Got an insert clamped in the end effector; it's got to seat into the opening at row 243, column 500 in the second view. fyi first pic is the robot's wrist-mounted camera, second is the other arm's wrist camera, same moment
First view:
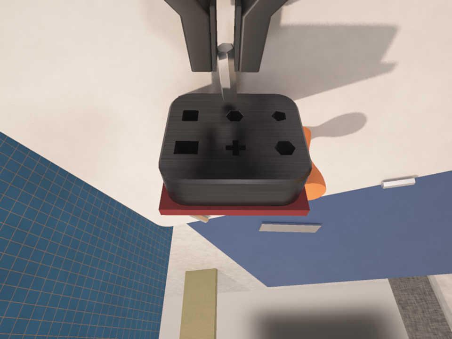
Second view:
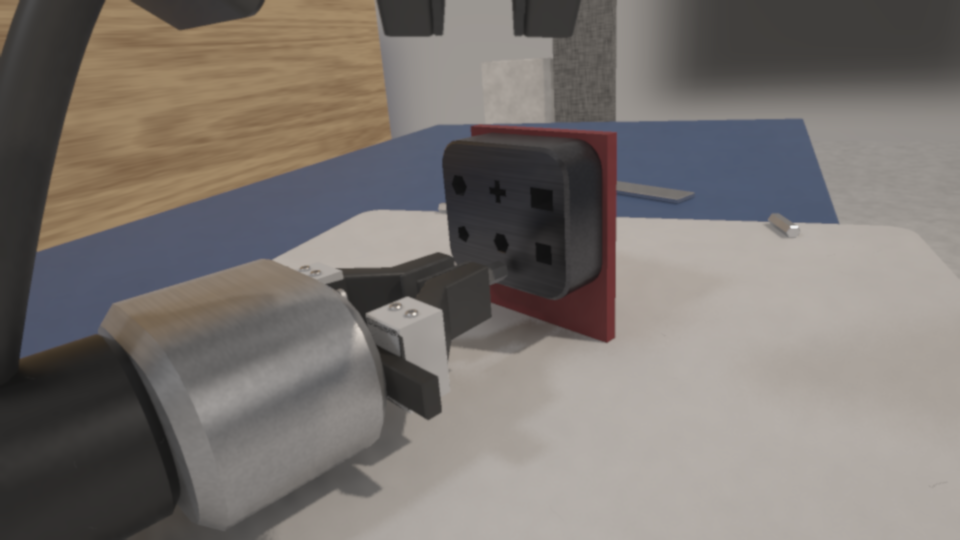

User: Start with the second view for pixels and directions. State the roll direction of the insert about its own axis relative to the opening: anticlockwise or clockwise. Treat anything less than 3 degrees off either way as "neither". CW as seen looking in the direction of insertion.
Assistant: Clockwise
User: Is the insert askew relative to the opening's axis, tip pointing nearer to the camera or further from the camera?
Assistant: Further
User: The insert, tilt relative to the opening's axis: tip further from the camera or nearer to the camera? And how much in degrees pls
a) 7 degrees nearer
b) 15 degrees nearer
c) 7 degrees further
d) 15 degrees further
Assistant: c
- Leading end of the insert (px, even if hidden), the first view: (229, 97)
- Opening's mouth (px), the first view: (234, 115)
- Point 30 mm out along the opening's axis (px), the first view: (237, 64)
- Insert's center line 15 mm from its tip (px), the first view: (227, 74)
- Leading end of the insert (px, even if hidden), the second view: (501, 269)
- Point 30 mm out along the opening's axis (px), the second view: (448, 263)
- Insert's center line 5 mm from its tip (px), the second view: (493, 272)
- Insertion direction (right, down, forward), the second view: [0.72, -0.30, 0.63]
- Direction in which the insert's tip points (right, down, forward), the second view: [0.65, -0.24, 0.72]
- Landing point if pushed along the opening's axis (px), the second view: (506, 267)
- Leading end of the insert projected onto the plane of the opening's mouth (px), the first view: (229, 102)
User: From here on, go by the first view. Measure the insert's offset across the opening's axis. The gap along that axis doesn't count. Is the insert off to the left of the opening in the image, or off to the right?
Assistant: It's off to the left.
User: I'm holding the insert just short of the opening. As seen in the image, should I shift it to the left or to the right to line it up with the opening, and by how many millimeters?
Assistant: To the right, 3.1 mm
